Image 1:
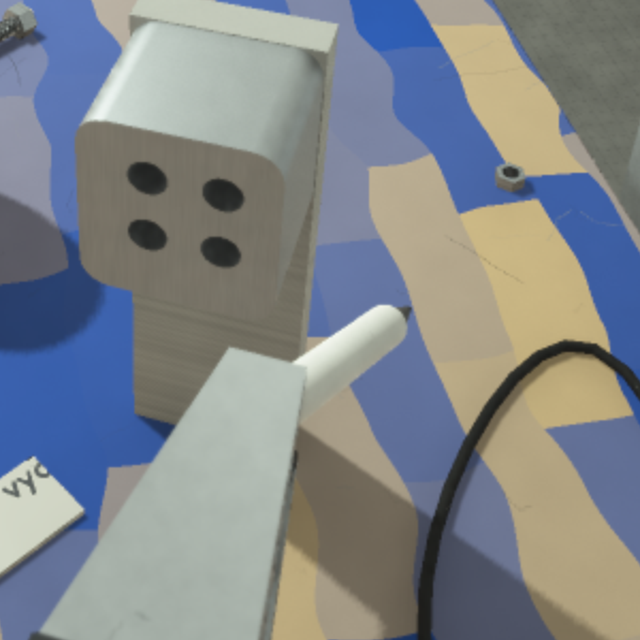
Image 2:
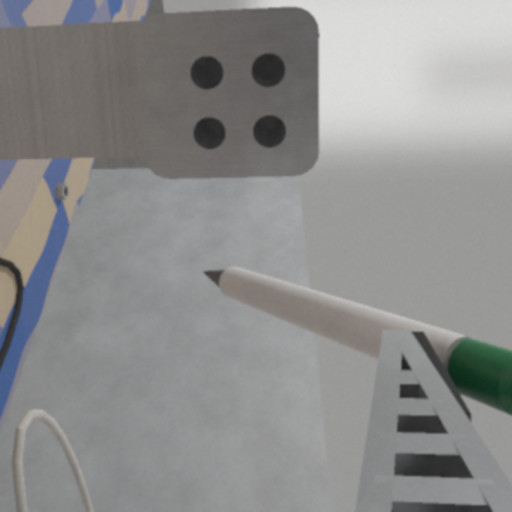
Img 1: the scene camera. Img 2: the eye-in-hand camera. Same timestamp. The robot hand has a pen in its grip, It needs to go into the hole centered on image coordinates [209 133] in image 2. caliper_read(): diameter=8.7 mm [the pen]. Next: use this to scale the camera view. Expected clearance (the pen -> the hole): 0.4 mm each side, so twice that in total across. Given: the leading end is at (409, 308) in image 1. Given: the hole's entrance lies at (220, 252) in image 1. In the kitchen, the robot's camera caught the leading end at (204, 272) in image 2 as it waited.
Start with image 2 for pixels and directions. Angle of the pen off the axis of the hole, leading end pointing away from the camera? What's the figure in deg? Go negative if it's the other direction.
+23
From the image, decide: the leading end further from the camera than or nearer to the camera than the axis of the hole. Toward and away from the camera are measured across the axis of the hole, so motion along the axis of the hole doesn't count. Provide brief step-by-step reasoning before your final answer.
Image 2: leading end at (204, 272), hole at (209, 133)
Image 1: leading end at (409, 308), hole at (220, 252)
Let g be the gap along the axis, d the offset away from image 2's camera, and s the offset to the right in image 2
s ≈ 11.5 mm
In image 2 it looks 37.8 mm out along the axis: 0.18 g + 0.96 d - 0.2 s = 37.8
In image 1 it looks -4.5 mm out along the axis: 0.73 g + 0.07 d - 0.68 s = -4.5
Solving: g = 0.6 mm, d = 41.7 mm
So: further
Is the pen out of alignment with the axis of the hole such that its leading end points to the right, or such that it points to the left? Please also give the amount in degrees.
25° left
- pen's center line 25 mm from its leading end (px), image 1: (376, 332)
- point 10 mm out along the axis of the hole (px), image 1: (208, 283)
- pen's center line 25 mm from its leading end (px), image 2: (245, 286)
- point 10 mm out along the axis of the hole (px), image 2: (206, 138)
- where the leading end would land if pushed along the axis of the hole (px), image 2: (204, 271)
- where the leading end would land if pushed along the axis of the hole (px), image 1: (409, 307)
